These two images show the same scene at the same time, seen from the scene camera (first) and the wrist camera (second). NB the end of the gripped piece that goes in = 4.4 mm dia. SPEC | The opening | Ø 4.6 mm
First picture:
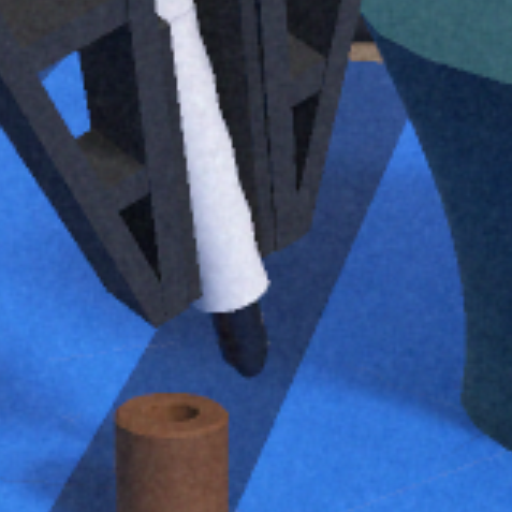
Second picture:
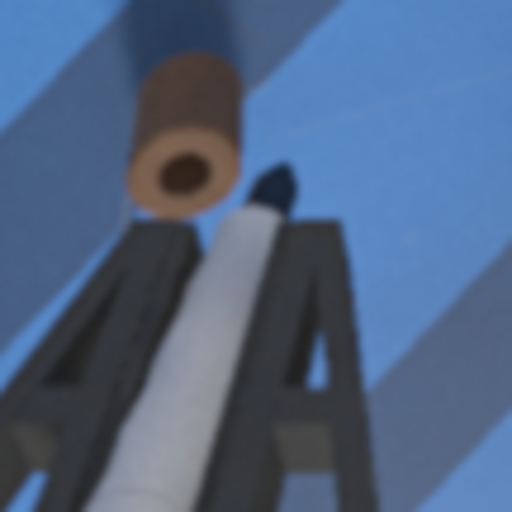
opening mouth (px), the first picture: (171, 411)
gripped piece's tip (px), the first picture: (251, 371)
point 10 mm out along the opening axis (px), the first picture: (169, 298)
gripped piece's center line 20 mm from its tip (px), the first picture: (194, 163)
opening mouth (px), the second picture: (184, 175)
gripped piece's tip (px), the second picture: (283, 171)
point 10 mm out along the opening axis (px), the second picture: (178, 257)
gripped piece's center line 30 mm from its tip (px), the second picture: (152, 482)
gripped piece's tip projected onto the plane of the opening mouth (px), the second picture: (283, 157)
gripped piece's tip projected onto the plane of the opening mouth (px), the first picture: (251, 391)
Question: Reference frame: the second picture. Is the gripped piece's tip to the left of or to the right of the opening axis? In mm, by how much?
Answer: right, 8.5 mm
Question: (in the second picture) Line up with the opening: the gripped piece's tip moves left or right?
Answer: left
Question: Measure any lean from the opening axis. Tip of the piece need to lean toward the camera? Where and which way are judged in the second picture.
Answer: No
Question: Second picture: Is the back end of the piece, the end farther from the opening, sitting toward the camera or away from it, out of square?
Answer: Away from it
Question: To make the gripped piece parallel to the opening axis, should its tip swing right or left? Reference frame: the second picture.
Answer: left
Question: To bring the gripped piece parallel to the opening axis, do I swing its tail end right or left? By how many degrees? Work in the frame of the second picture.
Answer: right, 18°
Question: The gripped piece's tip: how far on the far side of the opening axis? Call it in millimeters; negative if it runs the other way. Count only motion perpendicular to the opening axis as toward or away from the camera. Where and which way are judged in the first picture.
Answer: 4.9
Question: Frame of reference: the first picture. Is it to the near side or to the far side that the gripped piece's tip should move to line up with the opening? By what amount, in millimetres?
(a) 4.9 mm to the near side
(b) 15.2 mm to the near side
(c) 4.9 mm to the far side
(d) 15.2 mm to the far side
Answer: a
